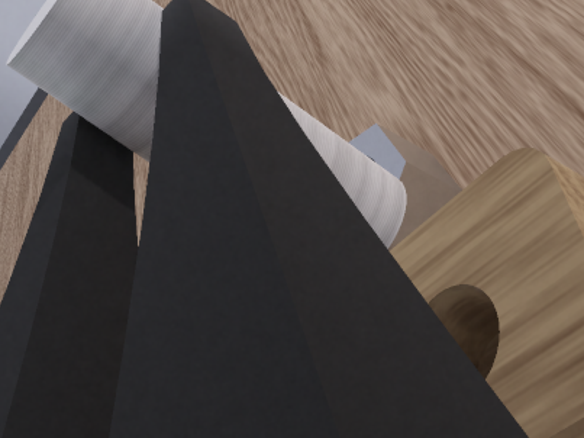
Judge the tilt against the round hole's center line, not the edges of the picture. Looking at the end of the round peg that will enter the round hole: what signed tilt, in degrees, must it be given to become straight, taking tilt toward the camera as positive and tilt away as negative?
-4°

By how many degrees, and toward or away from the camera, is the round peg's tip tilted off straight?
4 degrees, toward the camera.

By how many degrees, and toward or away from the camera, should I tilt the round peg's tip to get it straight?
4 degrees, away from the camera.

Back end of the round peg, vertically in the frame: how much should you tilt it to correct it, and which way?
8°, down

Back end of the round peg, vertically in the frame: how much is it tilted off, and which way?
8°, up

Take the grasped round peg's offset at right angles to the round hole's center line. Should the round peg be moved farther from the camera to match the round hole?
Yes

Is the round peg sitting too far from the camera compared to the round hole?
No

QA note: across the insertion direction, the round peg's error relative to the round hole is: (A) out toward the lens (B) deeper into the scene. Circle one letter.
A

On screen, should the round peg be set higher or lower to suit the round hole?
lower
